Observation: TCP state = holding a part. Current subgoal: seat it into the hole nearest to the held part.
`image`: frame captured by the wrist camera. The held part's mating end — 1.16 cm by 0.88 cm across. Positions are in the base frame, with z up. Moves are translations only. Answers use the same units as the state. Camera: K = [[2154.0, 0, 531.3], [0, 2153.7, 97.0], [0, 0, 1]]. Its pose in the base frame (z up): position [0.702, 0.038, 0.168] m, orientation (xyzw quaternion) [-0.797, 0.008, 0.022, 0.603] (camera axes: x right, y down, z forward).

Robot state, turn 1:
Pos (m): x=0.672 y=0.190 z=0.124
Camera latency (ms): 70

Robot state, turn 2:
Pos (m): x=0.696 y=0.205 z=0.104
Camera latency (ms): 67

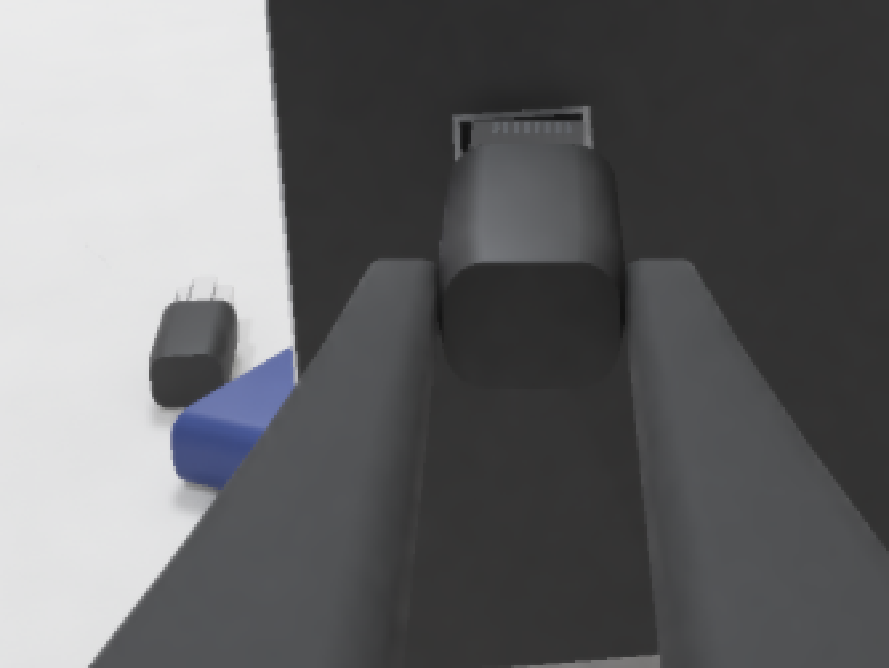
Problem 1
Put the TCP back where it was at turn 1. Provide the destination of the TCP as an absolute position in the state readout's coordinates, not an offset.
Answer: x=0.672 y=0.190 z=0.124

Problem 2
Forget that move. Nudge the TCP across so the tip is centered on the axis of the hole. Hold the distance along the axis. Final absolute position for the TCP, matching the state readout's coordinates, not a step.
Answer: x=0.695 y=0.205 z=0.103
